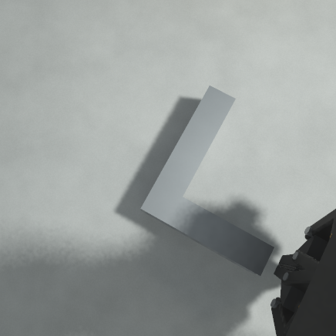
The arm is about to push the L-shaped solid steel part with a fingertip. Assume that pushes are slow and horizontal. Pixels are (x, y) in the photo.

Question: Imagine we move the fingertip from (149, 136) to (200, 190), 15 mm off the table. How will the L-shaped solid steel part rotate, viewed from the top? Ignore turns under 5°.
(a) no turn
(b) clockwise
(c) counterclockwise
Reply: a
